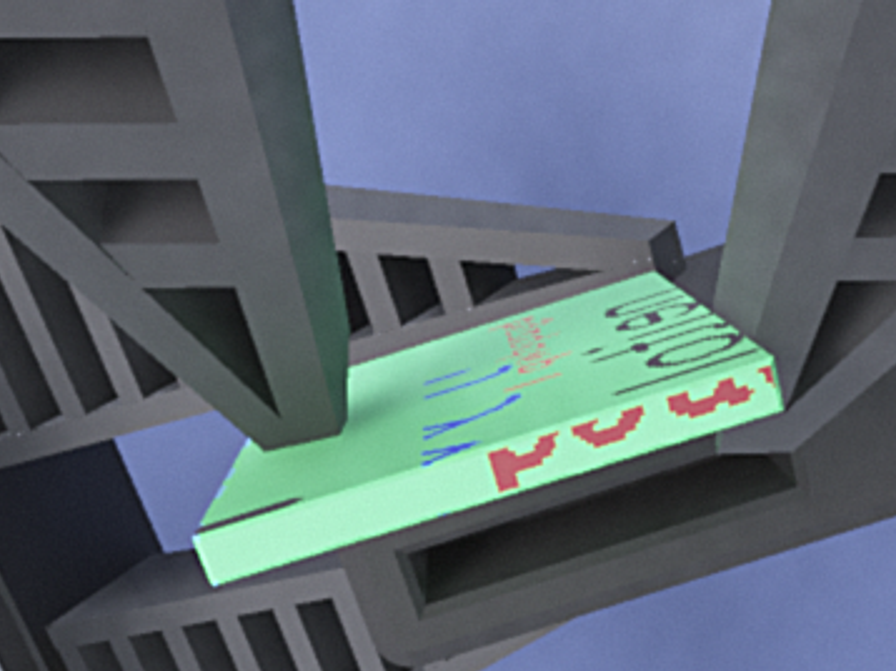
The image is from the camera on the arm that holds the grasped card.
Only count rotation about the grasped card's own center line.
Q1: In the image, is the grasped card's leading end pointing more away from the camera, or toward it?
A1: Away
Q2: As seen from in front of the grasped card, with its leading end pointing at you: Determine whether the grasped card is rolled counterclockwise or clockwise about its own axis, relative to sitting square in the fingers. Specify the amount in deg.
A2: 16° clockwise
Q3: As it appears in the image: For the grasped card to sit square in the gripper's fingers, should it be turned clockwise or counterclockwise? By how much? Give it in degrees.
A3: 16° clockwise
